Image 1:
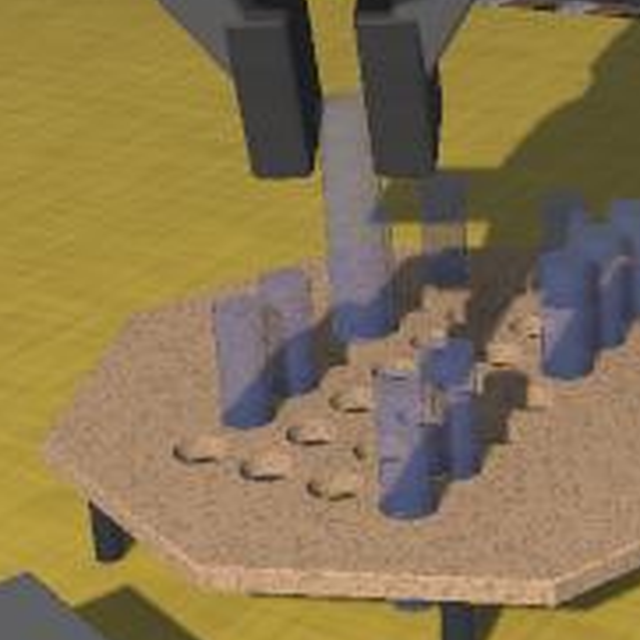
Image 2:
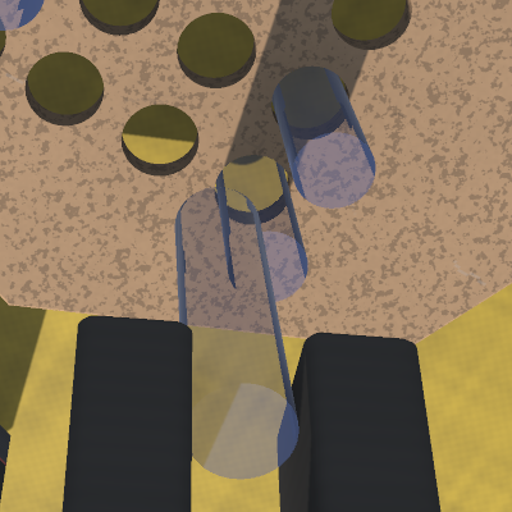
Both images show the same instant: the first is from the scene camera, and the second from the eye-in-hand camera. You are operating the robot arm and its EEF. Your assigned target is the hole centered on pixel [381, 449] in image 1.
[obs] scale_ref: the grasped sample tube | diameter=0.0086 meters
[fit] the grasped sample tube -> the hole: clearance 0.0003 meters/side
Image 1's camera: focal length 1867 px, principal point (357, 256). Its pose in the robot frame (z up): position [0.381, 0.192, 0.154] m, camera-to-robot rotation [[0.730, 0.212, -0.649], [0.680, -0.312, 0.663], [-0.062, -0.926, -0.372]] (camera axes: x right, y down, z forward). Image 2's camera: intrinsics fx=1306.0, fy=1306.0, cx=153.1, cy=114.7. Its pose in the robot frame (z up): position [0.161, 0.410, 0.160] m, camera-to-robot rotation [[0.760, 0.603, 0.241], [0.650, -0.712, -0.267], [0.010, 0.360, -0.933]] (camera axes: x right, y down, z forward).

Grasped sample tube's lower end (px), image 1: (362, 334)
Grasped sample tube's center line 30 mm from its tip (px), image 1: (348, 140)
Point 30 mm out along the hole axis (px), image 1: (370, 272)
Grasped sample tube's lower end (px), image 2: (217, 221)
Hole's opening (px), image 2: (216, 50)
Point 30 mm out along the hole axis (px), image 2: (234, 150)
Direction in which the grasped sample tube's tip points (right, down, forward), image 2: [-0.01, -0.36, 0.93]
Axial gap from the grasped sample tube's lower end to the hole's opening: 24.5 mm
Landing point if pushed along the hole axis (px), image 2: (205, 131)
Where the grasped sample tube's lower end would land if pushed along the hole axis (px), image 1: (372, 480)
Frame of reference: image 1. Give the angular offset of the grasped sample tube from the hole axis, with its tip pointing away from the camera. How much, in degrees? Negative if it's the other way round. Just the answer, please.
0
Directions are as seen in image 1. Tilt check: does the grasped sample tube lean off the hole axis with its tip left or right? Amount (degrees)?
0°
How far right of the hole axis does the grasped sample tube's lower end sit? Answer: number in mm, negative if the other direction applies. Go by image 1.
-1.8
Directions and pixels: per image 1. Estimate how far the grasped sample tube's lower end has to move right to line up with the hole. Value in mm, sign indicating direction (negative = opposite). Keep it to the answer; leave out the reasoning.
1.8
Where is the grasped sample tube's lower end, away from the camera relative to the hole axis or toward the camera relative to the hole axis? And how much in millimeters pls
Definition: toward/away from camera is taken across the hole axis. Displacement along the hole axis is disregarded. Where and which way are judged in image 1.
Toward, 10.0 mm
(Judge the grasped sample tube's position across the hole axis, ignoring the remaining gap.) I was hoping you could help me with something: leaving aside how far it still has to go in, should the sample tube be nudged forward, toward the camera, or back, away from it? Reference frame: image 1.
back
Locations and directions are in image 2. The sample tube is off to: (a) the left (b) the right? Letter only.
a
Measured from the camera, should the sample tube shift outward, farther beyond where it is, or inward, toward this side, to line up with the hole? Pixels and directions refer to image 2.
Inward
